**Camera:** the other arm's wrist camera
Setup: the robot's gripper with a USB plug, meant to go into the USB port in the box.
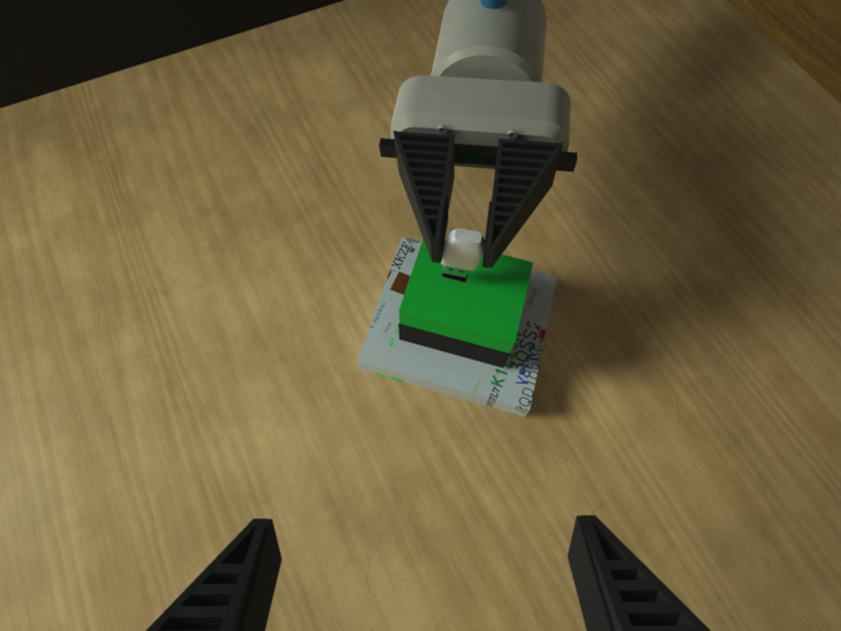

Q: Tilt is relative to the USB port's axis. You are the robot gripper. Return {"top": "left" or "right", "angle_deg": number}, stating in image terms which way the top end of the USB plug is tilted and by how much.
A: {"top": "right", "angle_deg": 6}
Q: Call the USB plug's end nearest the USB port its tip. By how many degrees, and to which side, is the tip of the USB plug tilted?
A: 6° to the left
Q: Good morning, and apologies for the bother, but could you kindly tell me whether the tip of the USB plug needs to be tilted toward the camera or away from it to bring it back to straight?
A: Toward
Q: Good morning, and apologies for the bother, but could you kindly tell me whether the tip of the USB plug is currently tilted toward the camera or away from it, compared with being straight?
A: Away
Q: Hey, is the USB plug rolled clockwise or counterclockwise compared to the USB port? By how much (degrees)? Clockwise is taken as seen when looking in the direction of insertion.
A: 7° counterclockwise
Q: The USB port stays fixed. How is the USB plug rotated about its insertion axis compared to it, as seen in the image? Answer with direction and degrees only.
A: counterclockwise 7 degrees
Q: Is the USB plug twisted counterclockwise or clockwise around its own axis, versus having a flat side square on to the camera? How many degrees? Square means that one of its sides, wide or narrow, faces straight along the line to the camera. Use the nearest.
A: 11° counterclockwise
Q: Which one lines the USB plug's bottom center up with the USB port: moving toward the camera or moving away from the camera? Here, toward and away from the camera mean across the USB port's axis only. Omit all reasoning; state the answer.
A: away
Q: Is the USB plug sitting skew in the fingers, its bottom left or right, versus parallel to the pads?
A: left
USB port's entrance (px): (454, 275)
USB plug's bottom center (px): (454, 271)
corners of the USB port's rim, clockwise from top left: (444, 268), (467, 274), (464, 282), (442, 276)
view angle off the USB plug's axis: 28°
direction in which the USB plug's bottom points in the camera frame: [-0.10, 0.36, 0.93]
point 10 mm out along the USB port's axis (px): (456, 265)
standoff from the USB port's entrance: 7.4 mm
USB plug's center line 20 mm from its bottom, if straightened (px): (457, 251)
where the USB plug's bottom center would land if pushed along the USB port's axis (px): (453, 278)
